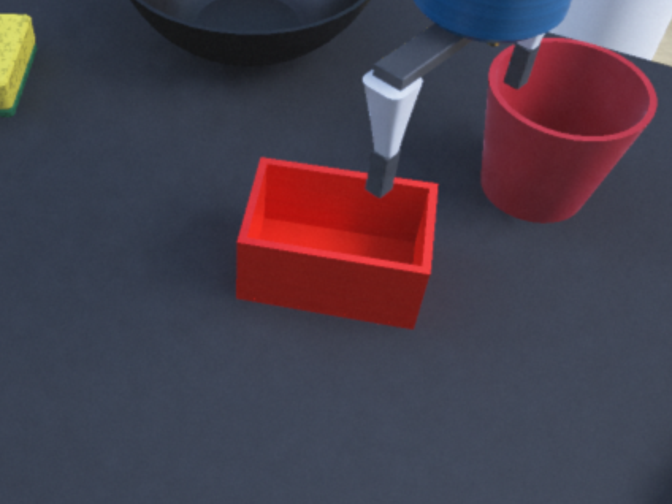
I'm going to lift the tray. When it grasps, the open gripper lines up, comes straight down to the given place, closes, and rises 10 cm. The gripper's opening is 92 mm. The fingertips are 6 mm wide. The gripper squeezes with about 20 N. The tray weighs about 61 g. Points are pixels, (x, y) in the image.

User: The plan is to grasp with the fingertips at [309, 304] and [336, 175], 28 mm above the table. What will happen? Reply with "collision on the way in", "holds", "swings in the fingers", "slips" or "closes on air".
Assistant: holds
